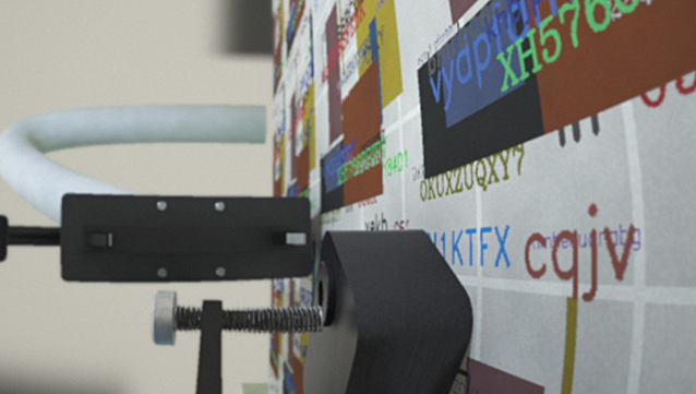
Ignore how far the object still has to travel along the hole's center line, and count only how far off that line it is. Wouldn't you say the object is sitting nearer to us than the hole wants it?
Yes
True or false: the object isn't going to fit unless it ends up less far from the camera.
False
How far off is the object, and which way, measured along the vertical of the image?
7.4 mm toward the bottom
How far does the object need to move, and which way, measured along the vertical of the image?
7.4 mm toward the top
